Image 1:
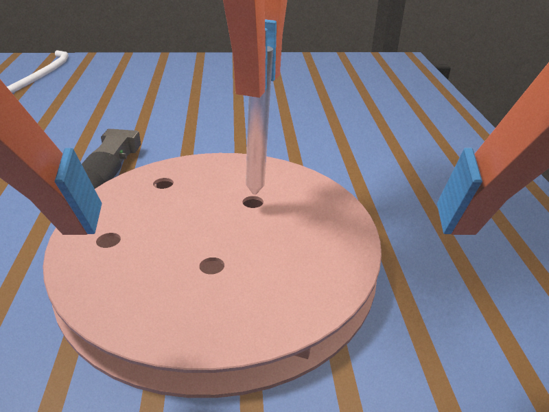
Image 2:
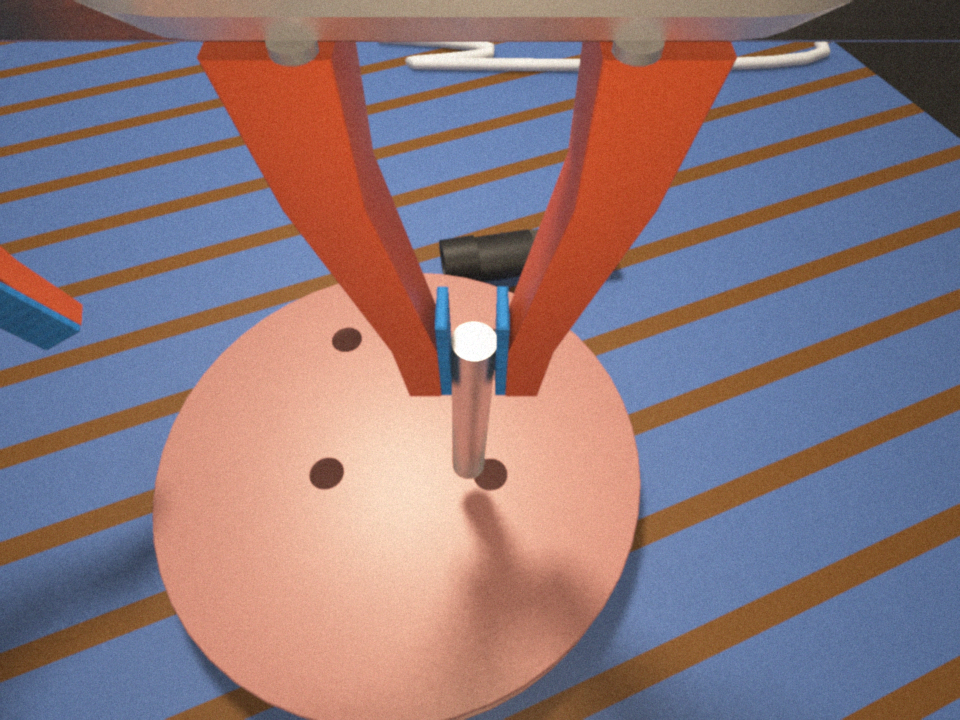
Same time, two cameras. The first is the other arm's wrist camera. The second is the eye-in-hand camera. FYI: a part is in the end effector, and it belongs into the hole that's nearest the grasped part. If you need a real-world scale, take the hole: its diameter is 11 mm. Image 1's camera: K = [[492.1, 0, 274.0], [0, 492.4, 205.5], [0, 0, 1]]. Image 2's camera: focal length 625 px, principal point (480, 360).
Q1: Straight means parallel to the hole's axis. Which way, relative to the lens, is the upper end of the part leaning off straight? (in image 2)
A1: Toward the lens
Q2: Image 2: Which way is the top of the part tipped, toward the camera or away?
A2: toward
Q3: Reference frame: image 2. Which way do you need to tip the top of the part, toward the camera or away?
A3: away
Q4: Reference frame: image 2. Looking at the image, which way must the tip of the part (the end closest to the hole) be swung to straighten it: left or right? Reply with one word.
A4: right
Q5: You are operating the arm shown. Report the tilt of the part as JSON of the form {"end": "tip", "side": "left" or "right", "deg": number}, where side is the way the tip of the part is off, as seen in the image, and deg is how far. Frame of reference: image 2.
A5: {"end": "tip", "side": "left", "deg": 2}
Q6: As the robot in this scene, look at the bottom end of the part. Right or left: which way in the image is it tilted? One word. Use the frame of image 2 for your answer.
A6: left
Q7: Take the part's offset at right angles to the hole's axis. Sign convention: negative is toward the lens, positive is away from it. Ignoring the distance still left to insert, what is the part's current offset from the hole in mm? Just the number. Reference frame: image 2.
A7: -3.4
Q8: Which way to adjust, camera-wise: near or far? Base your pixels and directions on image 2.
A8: Far.
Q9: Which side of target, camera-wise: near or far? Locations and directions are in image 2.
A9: Near.
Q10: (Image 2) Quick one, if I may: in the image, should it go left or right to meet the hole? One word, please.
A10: right
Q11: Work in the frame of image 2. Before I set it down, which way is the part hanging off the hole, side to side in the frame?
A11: Left
